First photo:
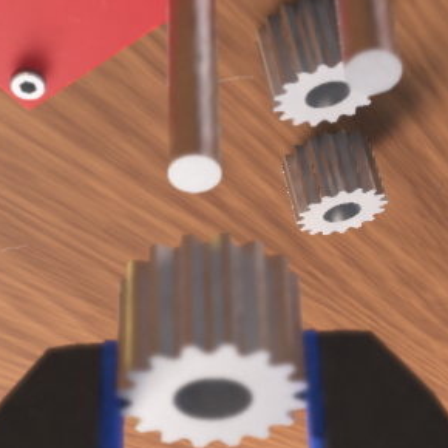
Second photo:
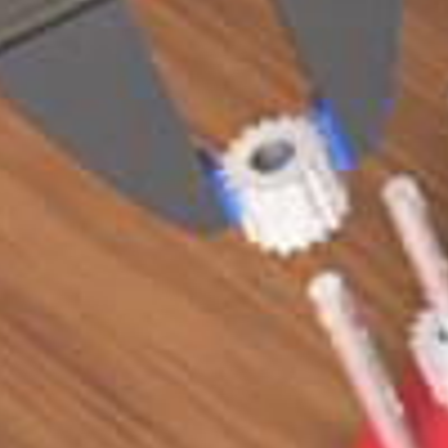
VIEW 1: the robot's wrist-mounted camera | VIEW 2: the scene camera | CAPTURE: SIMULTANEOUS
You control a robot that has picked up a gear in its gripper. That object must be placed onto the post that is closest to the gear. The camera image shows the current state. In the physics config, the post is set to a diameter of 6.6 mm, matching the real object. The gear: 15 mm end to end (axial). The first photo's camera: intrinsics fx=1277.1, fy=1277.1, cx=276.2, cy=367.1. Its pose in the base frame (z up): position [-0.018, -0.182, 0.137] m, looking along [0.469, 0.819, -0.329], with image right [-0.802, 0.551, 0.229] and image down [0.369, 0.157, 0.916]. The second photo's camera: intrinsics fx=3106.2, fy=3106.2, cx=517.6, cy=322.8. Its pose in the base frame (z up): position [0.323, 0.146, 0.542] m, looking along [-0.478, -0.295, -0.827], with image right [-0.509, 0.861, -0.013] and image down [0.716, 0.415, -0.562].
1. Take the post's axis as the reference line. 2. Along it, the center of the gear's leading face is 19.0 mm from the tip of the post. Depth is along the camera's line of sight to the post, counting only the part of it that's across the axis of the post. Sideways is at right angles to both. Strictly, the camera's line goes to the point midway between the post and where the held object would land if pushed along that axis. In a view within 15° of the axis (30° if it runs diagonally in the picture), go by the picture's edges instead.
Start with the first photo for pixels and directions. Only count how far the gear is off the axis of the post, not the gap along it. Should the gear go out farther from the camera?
Yes
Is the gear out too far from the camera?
No
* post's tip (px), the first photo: (194, 174)
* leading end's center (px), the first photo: (209, 290)
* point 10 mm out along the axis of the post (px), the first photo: (195, 235)
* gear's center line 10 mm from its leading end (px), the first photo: (211, 362)
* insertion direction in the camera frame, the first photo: [-0.05, -0.82, 0.56]
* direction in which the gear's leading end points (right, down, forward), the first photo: [-0.05, -0.83, 0.55]
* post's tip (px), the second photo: (324, 286)
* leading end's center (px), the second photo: (297, 211)
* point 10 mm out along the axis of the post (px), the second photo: (307, 250)
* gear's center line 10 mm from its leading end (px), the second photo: (280, 174)
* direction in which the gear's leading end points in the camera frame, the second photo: [0.27, 0.65, 0.71]
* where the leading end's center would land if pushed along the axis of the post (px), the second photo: (330, 280)
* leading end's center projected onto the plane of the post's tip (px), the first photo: (206, 168)
